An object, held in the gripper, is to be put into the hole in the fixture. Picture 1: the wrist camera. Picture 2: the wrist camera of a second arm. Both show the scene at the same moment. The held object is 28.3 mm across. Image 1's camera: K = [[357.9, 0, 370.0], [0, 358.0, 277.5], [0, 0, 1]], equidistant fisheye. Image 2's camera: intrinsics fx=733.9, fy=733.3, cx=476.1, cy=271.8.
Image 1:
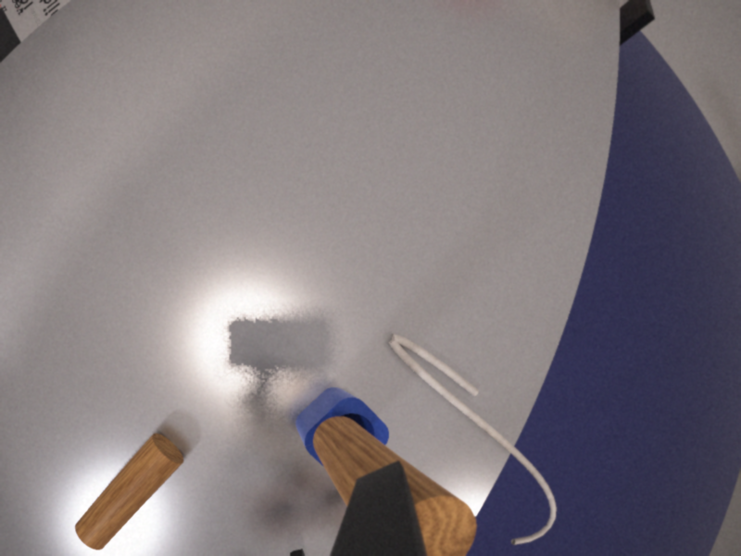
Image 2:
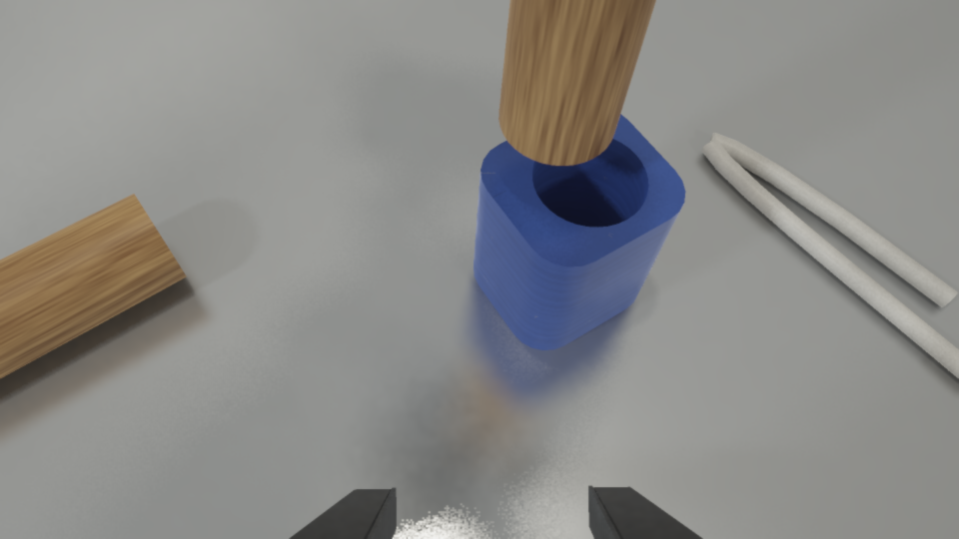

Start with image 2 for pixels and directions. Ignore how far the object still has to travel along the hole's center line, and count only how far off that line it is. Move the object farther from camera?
No
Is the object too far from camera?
Yes
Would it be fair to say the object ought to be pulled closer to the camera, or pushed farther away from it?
pulled
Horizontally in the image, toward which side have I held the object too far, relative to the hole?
The left.
